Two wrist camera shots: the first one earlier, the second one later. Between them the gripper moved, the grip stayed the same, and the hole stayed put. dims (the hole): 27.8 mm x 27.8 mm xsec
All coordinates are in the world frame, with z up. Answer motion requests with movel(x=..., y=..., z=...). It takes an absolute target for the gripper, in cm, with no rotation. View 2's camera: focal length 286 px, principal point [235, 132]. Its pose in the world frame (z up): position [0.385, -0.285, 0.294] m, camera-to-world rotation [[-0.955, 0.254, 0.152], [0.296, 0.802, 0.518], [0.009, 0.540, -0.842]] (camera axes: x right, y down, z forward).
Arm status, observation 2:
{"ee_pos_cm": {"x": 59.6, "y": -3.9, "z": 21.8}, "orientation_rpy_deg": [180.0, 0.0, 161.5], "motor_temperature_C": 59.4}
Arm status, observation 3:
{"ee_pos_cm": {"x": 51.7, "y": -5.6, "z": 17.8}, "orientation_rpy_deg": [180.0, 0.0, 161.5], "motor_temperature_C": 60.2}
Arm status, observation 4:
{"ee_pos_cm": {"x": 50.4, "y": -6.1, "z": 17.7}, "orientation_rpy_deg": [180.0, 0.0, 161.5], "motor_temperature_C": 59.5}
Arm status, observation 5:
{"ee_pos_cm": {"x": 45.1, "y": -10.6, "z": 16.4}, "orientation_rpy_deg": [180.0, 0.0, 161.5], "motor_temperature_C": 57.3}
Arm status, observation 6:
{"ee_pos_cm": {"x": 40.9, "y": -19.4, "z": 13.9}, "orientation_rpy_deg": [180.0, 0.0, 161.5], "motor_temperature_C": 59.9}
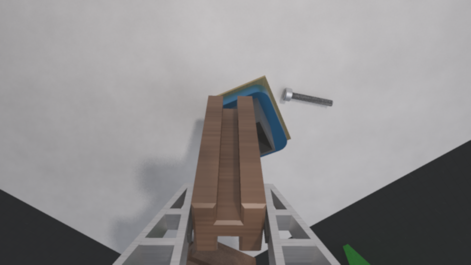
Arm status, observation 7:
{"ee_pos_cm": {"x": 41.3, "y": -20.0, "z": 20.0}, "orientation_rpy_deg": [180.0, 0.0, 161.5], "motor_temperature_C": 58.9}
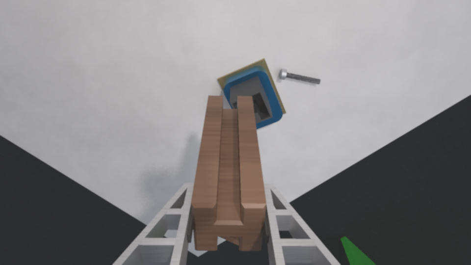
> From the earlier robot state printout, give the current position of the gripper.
{"x": 41.3, "y": -20.0, "z": 20.0}
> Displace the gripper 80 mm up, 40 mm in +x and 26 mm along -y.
movel(x=45.3, y=-22.6, z=28.0)
